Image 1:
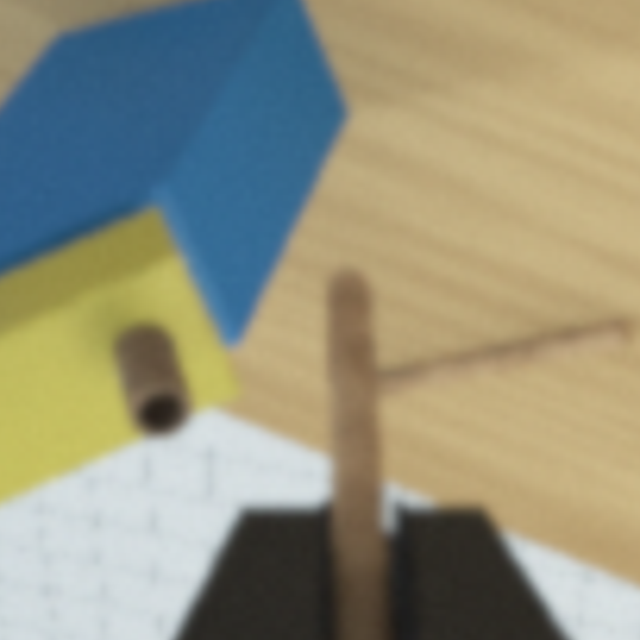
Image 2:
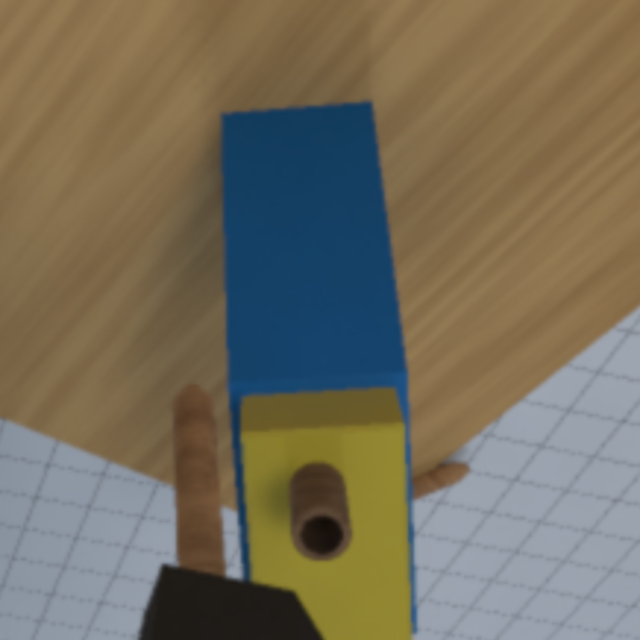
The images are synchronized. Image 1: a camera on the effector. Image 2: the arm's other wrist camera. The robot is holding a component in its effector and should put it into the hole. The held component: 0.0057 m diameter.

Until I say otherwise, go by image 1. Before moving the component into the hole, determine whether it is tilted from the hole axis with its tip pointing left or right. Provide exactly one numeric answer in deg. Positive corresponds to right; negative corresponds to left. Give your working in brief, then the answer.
Tip at (348, 273)
50 mm back along its center line: (360, 551)
If it were straight, that would be at (470, 489)
The difference has a component of 123.4 px left
At about 10.07 px/mm, that's 123.4 / 10.07 = 12.3 mm
Its tail end leans asin(12.3 / 50) = 14° that way, so its tip points right
Answer: +14
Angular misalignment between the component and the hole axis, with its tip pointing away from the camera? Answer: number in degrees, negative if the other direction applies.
-4
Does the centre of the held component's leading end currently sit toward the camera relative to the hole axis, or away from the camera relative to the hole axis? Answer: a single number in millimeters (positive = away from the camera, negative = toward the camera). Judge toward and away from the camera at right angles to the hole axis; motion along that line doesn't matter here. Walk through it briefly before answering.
Image 1: tip at (348, 273), hole at (161, 412)
Image 2: tip at (192, 391), hole at (321, 535)
Let g be the gap along the axis, d the offset away from image 1's camera, and s the offset to the right in image 1
s ≈ 29.4 mm
In image 1 it looks -10.1 mm out along the axis: 0.52 g + 0.85 d - 0.1 s = -10.1
In image 2 it looks -15.8 mm across the axis (right is positive): 1.0 d + 0.08 s = -15.8
Solving: g = 15.9 mm, d = -18.2 mm
Answer: -18.2
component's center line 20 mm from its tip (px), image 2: (196, 478)
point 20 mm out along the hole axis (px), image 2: (327, 594)
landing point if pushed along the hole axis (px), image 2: (197, 354)
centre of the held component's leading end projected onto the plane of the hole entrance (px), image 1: (318, 221)
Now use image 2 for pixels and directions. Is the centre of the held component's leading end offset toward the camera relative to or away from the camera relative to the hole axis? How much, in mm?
29.2 mm toward
